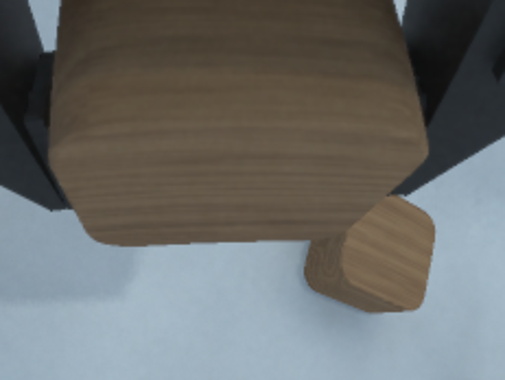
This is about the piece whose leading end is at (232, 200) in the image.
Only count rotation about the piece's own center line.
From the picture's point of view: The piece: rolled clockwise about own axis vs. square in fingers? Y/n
Yes
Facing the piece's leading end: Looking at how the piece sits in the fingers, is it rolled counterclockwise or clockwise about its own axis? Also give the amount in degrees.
Clockwise, 6°
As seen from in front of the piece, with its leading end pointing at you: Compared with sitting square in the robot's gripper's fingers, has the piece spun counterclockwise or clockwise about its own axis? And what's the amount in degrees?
Clockwise, 6°
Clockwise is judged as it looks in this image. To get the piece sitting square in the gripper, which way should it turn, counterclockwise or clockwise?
Counterclockwise
